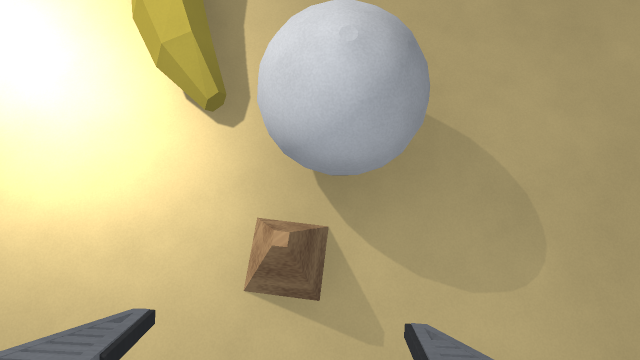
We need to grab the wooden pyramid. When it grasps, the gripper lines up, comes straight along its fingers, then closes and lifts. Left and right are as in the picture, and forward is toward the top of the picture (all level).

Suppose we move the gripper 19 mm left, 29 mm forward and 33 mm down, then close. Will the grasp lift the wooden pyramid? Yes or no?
Yes

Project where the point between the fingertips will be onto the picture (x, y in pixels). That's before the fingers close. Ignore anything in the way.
[237, 243]
